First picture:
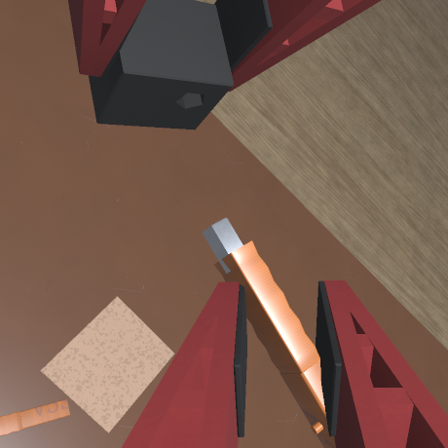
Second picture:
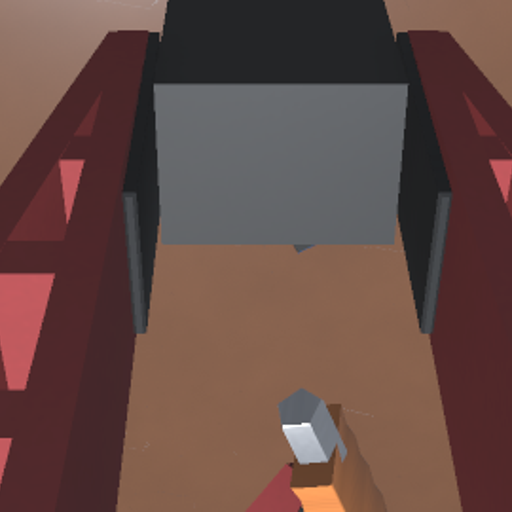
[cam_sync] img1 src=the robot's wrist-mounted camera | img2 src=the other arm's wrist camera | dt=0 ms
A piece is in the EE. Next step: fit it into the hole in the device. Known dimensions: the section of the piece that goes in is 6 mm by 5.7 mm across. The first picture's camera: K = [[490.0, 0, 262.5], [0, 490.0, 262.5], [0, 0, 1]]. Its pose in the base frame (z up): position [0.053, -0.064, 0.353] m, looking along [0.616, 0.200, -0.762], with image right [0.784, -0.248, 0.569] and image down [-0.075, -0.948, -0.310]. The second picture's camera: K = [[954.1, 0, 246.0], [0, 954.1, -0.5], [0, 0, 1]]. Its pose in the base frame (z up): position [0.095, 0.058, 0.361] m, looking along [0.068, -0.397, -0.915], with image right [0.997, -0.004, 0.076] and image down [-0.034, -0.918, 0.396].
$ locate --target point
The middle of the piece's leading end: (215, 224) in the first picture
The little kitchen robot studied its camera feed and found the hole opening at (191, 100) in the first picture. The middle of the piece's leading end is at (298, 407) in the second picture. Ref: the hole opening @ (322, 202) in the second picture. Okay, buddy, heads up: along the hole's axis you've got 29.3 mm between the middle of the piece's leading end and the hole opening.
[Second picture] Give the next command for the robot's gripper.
Swing the piece's back end 20.8° to the left, pivoting on its tip. Turn it 11.0° clockwise, as seen from its back end. Shift the piece 1.8 mm to the right and 2.8 mm further from the camera. Then push it straight in.
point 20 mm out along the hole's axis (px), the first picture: (209, 186)
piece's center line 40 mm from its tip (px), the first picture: (315, 392)
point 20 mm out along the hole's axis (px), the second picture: (316, 335)
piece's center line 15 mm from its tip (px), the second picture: (337, 487)
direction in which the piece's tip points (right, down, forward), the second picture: [-0.35, -0.85, -0.39]
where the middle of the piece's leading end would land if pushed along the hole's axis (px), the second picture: (305, 217)
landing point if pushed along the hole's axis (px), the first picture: (187, 93)
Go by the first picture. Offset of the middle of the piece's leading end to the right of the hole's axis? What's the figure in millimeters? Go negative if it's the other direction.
-0.5
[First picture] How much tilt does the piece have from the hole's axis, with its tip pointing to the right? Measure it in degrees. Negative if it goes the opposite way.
-18.8
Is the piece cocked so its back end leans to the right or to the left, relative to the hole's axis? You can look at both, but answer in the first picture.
right
